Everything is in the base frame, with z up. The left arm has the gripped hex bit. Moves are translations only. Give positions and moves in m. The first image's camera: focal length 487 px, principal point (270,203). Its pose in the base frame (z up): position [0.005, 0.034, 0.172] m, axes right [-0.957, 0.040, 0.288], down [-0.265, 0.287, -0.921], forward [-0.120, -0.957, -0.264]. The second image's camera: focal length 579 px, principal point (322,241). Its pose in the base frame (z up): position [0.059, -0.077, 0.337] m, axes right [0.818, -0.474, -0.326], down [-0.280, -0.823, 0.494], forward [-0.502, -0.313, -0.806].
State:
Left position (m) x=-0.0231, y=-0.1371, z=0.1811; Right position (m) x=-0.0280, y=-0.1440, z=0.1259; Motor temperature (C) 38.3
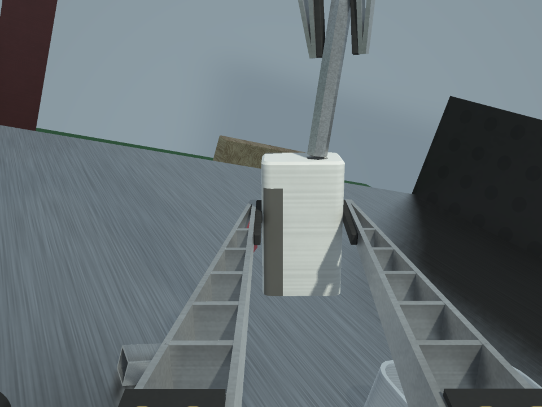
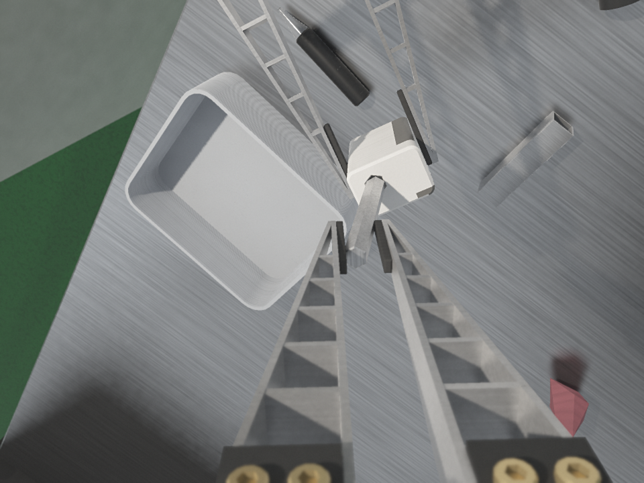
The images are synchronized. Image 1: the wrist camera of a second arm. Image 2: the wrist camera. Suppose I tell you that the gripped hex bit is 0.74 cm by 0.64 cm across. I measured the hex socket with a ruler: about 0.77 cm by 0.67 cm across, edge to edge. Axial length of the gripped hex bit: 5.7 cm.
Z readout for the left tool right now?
0.1811
